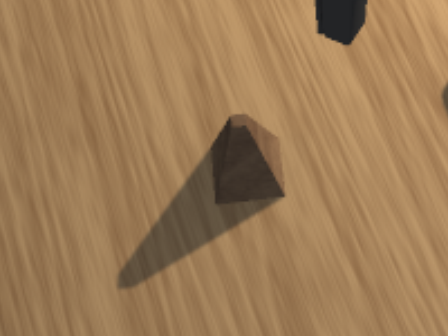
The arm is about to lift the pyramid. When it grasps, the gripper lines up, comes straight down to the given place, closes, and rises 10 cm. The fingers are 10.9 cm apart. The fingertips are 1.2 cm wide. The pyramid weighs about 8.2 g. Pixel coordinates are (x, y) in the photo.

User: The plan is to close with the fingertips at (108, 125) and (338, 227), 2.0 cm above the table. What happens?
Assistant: It slips out as the fingers close.
